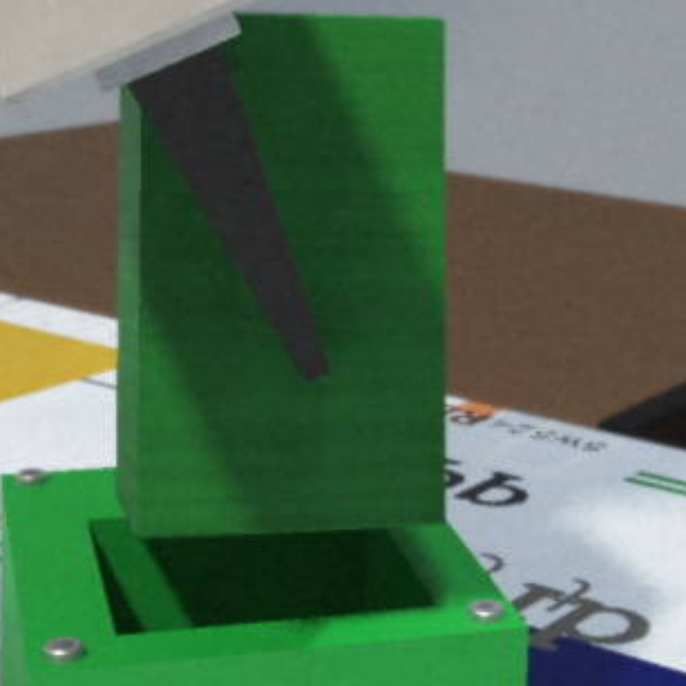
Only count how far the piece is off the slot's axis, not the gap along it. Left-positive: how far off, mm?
-2.9 mm
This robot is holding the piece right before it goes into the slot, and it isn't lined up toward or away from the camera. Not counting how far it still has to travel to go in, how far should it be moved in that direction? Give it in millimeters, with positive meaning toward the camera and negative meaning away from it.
-1.8 mm
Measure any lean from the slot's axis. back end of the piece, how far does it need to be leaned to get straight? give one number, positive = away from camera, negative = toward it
-12.3°
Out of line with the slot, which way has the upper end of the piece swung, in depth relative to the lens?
Away from the lens
